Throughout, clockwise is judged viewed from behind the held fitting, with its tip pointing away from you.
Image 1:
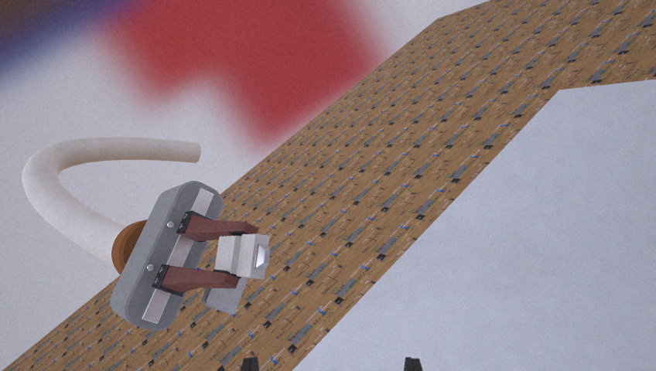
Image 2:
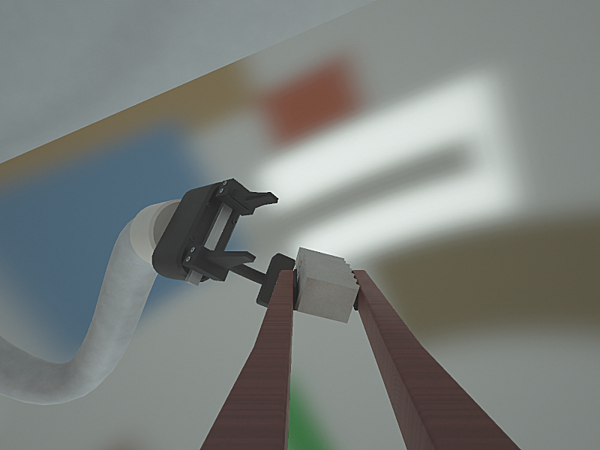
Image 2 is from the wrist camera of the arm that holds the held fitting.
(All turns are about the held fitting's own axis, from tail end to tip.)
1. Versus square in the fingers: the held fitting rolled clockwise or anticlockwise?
Clockwise
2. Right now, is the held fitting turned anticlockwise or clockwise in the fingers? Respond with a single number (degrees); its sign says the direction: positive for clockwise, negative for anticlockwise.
15
